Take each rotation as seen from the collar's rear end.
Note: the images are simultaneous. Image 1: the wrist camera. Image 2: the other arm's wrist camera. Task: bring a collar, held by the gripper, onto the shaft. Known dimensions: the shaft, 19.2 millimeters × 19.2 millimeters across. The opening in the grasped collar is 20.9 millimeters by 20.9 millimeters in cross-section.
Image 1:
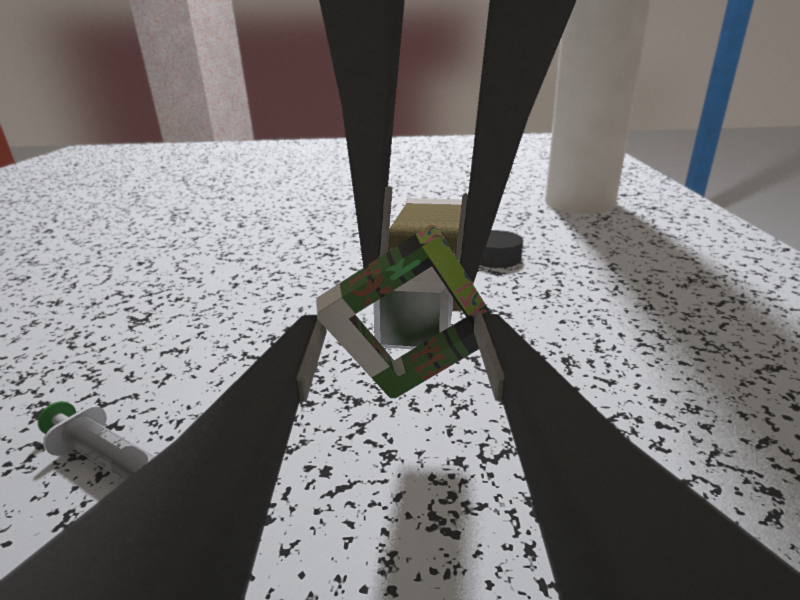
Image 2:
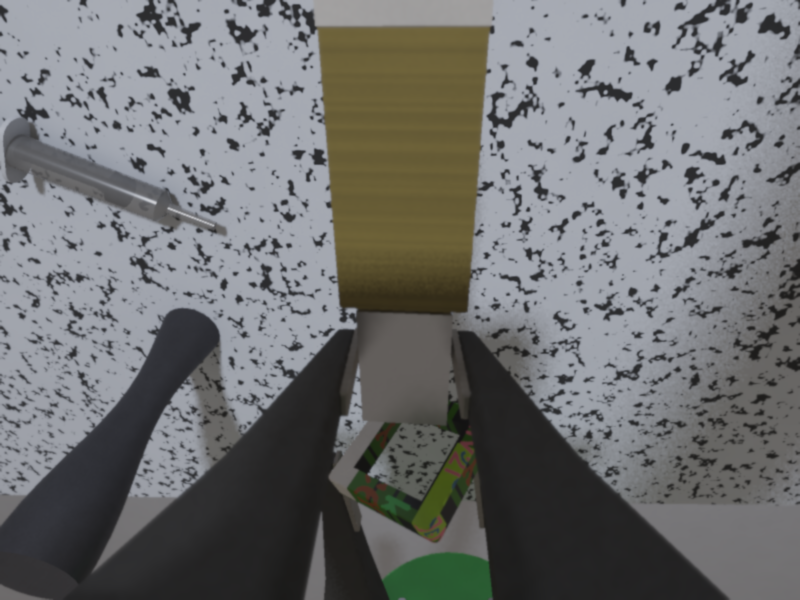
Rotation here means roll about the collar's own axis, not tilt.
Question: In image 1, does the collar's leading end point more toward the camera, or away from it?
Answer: away
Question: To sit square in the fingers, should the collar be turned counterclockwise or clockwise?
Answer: clockwise
